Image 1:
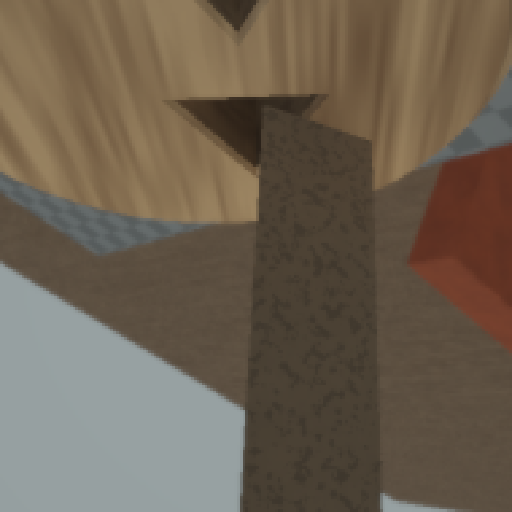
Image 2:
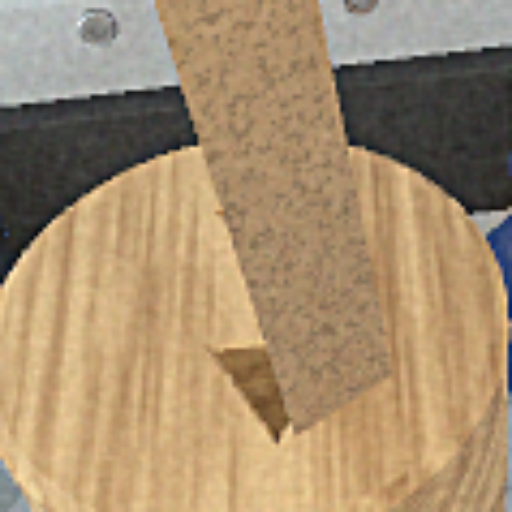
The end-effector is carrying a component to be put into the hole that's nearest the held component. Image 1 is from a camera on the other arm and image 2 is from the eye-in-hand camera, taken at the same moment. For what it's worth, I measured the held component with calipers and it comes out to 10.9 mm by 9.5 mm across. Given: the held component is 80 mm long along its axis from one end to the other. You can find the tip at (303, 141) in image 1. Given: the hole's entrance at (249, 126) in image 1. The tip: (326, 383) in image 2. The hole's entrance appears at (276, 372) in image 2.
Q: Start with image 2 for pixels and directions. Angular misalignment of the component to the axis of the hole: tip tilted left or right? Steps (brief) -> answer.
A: Tip at (326, 383)
30 mm back along its center line: (264, 156)
If it were straight, that would be at (284, 154)
The difference has a component of 19.9 px left
At about 13.31 px/mm, that's 19.9 / 13.31 = 1.5 mm
Its rear end leans asin(1.5 / 30) = 3° that way, so its tip points right
Answer: right

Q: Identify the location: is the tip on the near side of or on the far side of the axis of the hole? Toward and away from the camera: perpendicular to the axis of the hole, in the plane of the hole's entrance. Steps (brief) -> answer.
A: Image 2: tip at (326, 383), hole at (276, 372)
Image 1: tip at (303, 141), hole at (249, 126)
Let g be the gap along the axis, d the offset away from image 2's camera, and s the offset to the right in image 2
s ≈ 4.4 mm
In image 2 it looks -2.1 mm out along the axis: 0.6 g + 0.8 d - 0.02 s = -2.1
In image 1 it looks 1.3 mm out along the axis: 0.79 g - 0.59 d - 0.14 s = 1.3
Solving: g = 0.4 mm, d = -2.8 mm
Answer: near side

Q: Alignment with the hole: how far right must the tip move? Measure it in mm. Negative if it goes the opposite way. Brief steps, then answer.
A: Tip at (326, 383), hole at (276, 372)
Gap along the axis ≈ 0.3 mm
Pushed straight in, it lands at (326, 385)
Its miss has a component of 46.3 px right
Scale that way ≈ 10.58 px/mm
Offset = 46.3 / 10.58 = 4.4 mm
Answer: -4.4

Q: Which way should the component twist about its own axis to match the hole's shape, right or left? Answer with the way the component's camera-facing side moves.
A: right
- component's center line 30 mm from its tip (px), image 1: (294, 474)
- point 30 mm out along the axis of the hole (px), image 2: (222, 143)
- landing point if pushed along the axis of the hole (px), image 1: (303, 139)
